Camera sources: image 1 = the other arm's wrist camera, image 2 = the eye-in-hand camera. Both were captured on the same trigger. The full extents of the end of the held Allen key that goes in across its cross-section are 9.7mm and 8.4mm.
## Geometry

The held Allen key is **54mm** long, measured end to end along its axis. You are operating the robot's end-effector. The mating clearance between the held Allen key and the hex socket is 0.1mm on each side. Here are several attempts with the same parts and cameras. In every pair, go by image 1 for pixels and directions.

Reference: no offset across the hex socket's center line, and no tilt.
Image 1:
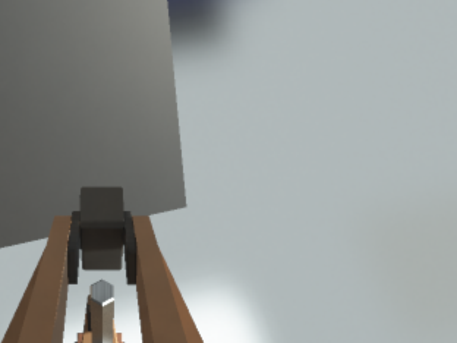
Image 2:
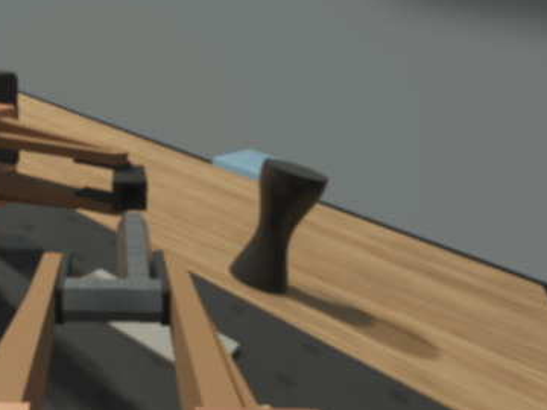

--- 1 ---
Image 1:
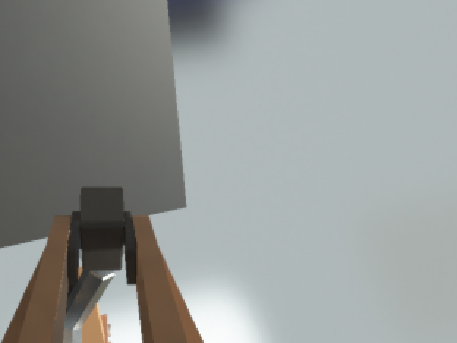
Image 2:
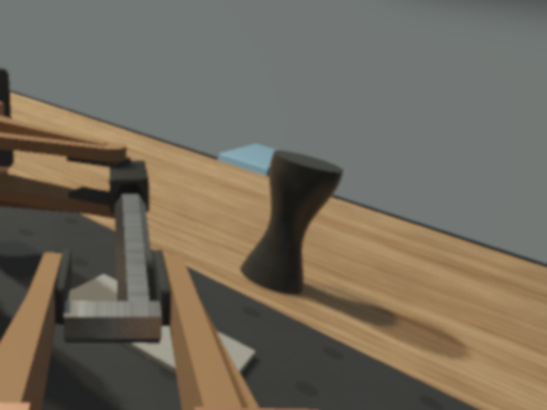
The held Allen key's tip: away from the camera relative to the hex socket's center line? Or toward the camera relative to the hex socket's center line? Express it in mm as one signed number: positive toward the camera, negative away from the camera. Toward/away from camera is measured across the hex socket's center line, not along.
0.1
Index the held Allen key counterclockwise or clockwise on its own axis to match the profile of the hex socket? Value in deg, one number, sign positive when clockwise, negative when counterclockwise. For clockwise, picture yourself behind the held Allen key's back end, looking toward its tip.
-2
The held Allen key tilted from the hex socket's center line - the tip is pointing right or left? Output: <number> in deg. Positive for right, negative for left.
15

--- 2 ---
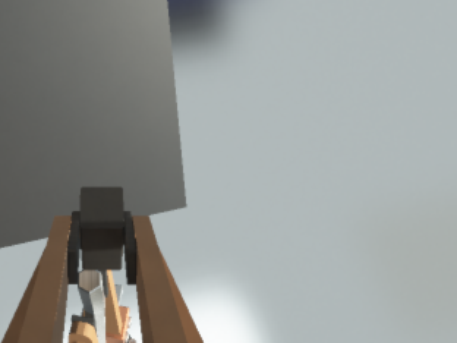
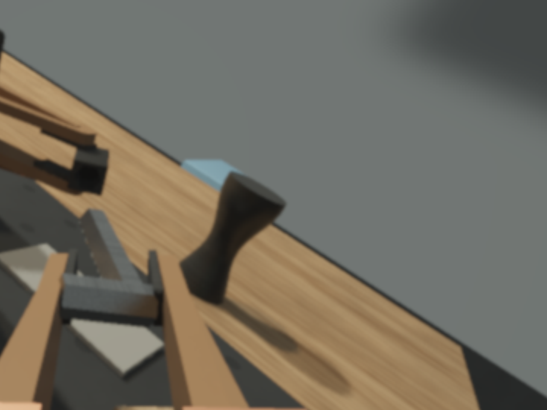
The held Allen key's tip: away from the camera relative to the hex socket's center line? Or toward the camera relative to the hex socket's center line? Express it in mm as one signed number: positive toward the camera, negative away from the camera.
-4.2
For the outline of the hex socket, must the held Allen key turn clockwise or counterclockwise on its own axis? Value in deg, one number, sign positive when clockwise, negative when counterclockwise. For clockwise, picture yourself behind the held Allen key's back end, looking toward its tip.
-1
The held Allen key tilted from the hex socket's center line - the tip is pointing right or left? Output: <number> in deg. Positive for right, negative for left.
-2

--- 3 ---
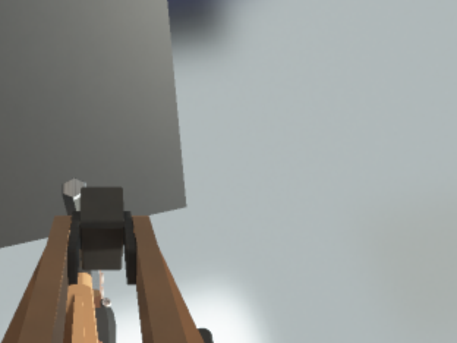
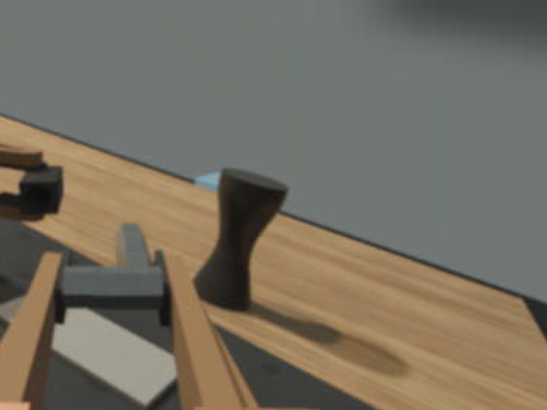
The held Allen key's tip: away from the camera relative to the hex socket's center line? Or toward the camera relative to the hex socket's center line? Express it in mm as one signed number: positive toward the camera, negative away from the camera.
-30.1
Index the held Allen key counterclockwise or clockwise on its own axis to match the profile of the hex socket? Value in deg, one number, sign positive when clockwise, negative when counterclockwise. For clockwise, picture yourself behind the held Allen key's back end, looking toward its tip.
-1
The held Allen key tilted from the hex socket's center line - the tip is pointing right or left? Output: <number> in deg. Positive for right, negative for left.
-5

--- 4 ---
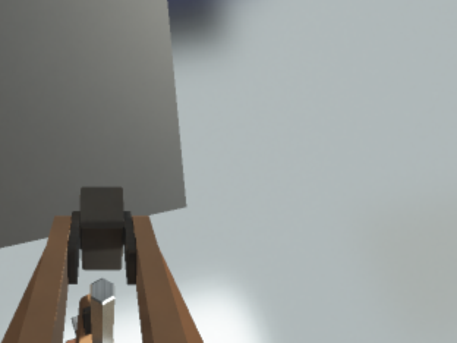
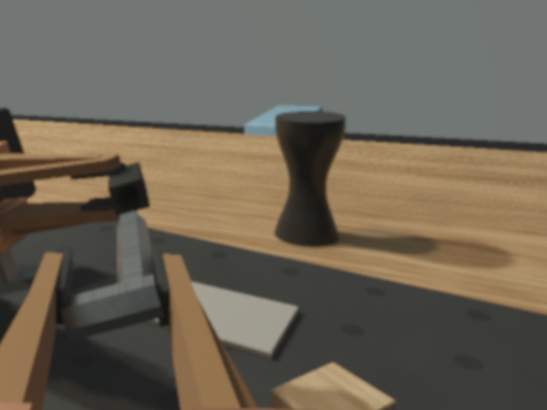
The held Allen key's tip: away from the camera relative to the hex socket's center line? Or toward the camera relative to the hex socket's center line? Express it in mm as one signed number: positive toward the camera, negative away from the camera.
0.0
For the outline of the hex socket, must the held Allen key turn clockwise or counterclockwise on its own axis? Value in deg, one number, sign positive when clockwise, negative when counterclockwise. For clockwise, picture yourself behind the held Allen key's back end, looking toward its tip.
0
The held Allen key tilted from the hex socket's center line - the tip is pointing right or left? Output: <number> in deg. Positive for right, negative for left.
0
